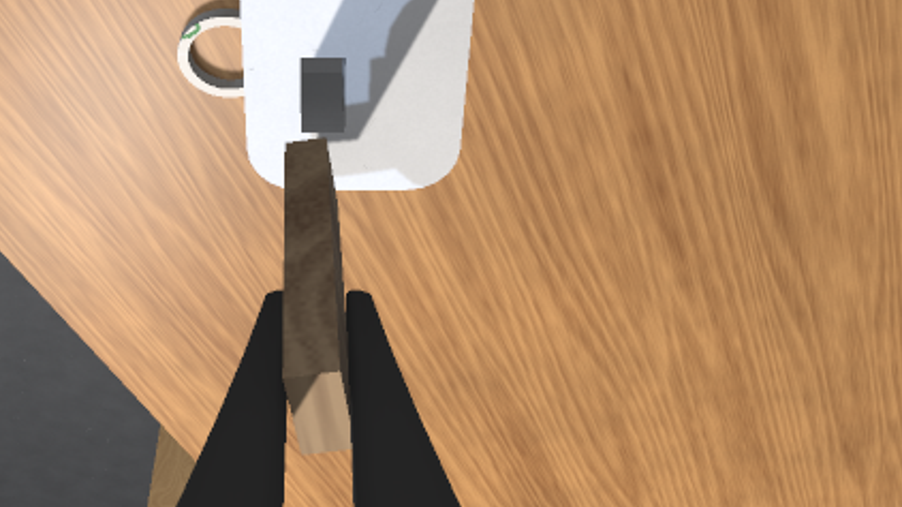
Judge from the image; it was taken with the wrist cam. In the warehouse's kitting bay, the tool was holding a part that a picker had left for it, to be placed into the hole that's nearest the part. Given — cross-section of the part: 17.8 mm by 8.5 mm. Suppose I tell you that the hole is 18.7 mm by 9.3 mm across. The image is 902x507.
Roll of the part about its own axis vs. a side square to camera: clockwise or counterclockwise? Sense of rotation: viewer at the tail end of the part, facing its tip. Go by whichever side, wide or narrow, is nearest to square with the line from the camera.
counterclockwise
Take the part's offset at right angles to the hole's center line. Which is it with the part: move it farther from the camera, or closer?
Move it closer to the camera, 13.3 mm.
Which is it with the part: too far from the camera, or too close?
Too far from the camera, 13.3 mm.
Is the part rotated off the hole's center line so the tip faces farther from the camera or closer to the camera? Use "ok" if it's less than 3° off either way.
ok
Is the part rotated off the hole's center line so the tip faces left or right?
left
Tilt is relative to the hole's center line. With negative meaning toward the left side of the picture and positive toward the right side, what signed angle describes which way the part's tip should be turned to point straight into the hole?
+2°
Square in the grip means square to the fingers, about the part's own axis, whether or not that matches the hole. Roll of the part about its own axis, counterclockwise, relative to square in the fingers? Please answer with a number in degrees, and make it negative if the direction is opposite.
8
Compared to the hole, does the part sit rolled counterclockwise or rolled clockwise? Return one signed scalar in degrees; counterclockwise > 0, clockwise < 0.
8
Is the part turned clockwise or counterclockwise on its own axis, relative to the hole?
counterclockwise
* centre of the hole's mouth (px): [322, 95]
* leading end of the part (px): [312, 174]
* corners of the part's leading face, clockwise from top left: [284, 142], [326, 137], [338, 204], [298, 209]
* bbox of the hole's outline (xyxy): [300, 57, 345, 132]
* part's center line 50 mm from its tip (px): [318, 376]
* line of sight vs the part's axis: 39°
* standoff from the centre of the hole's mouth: 9.2 mm
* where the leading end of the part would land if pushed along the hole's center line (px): [312, 147]
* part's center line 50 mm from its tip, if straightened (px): [310, 372]
